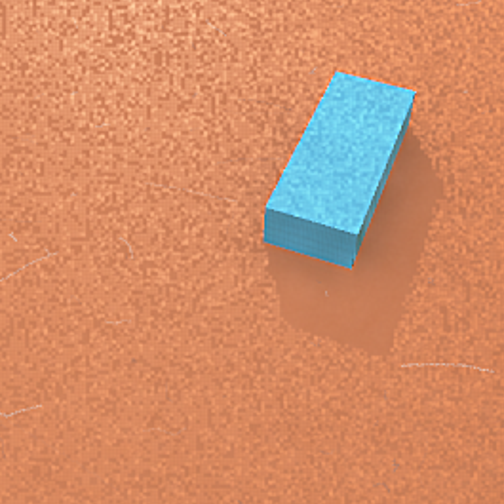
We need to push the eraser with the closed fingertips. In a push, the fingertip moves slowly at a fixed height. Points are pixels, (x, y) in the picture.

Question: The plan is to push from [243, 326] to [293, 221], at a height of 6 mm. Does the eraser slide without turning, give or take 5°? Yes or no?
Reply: Yes
